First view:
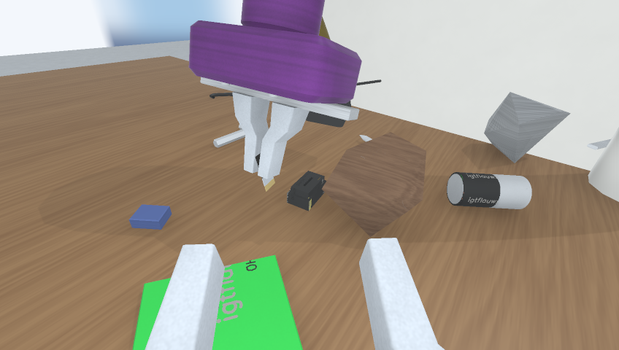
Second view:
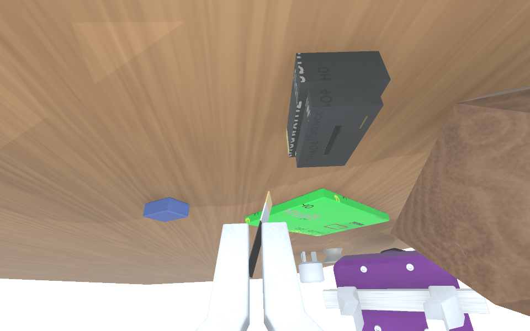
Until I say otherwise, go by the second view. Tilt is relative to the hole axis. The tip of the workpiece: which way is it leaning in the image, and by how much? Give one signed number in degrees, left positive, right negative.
-17°
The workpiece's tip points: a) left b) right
b
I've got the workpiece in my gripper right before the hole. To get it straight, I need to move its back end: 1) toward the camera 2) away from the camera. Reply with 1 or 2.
2
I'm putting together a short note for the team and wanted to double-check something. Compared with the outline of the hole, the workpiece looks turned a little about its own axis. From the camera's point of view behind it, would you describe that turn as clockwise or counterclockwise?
Counterclockwise
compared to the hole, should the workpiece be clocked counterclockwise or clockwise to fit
clockwise
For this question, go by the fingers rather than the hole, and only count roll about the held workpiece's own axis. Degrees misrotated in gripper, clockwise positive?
-8°
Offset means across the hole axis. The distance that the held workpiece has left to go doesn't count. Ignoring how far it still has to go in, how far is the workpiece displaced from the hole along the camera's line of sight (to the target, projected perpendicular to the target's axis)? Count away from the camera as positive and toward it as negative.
+24 mm
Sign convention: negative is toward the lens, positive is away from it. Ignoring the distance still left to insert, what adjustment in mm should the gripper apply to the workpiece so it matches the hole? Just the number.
-24
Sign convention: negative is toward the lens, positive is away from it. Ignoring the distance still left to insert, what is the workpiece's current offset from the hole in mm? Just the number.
24
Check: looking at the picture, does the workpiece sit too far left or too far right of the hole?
Too far left
